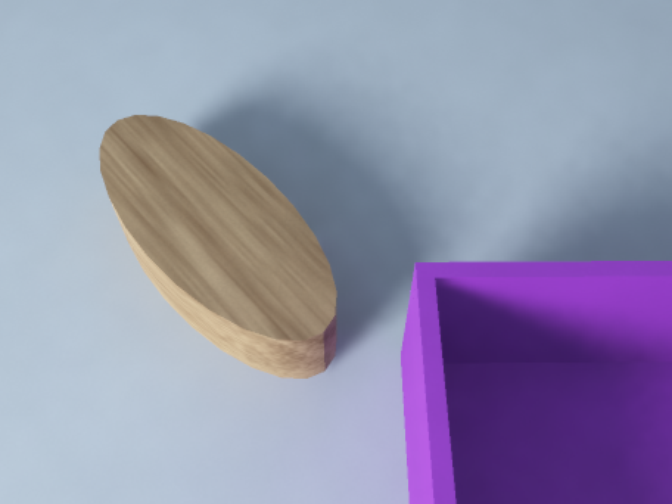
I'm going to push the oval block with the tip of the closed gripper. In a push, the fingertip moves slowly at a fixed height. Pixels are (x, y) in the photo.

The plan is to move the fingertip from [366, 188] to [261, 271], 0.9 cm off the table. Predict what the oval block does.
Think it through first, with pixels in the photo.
In the photo, it goes mostly left.
The center of mass is at [215, 239]. Projected to the push's height, it's at [217, 245].
The push's line passes below the center of mass.
Pushing left, below the center of mass, turns it clockwise.
Answer: It slides, and turns clockwise by about 30° (seen from above).
